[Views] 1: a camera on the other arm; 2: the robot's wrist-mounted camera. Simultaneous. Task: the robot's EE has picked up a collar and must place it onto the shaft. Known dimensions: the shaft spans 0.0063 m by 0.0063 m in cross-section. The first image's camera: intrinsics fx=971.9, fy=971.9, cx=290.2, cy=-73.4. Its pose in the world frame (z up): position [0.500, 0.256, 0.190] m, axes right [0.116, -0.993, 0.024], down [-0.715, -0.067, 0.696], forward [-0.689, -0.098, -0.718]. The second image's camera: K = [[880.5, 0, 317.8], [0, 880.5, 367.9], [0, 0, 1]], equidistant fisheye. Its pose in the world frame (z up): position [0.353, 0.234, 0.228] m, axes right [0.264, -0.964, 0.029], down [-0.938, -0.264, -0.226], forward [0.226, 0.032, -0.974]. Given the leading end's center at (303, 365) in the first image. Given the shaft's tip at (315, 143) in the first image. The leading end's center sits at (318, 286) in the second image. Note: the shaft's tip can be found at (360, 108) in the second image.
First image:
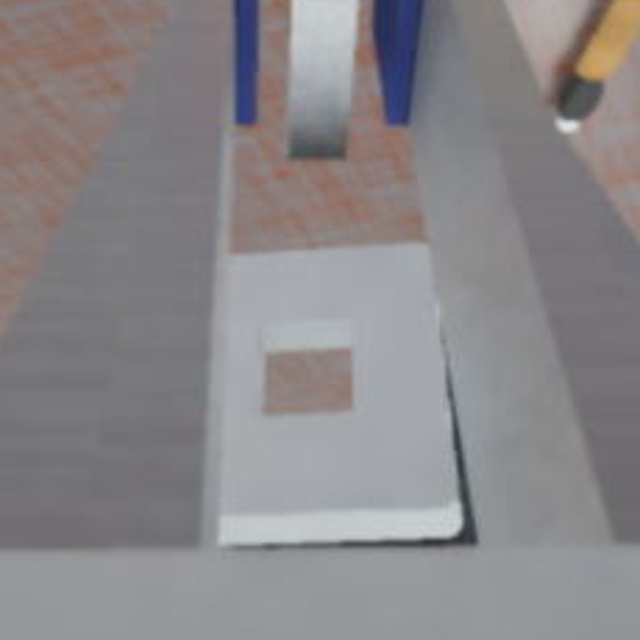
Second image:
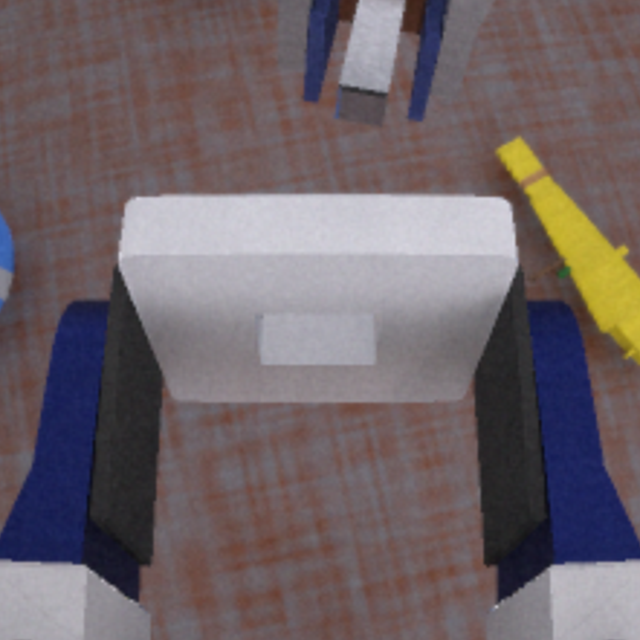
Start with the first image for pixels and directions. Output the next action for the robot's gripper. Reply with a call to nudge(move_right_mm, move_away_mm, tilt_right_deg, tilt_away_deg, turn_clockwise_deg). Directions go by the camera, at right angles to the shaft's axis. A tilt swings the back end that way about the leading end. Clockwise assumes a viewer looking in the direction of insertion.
nudge(0.0, 4.5, -10, -6, 3)
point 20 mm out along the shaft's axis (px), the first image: (308, 271)
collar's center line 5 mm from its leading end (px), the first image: (309, 388)
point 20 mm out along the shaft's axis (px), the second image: (335, 229)
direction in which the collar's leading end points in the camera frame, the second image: [0.00, -0.92, 0.39]
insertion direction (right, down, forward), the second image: [0.17, -0.86, 0.48]
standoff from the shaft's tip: 31.1 mm
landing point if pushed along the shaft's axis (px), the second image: (361, 82)
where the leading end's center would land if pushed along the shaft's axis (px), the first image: (313, 172)
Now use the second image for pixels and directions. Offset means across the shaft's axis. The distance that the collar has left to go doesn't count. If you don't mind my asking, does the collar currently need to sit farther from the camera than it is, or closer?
farther
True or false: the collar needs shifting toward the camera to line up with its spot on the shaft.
False
